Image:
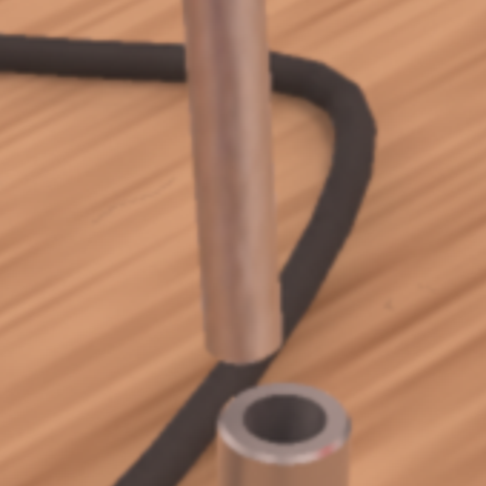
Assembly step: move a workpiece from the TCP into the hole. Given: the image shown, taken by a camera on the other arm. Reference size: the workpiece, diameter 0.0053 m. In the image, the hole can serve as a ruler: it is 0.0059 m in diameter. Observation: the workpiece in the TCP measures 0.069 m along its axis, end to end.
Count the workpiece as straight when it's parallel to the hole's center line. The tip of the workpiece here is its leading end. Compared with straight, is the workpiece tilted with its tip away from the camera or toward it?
It's tilted with its tip toward the camera.

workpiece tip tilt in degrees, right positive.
3.7

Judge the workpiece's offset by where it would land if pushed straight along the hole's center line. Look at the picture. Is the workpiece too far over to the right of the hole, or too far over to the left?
left

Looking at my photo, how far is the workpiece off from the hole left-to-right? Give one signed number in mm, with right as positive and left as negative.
-2.9 mm

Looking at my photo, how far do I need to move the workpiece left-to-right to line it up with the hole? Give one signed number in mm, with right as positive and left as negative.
+2.9 mm
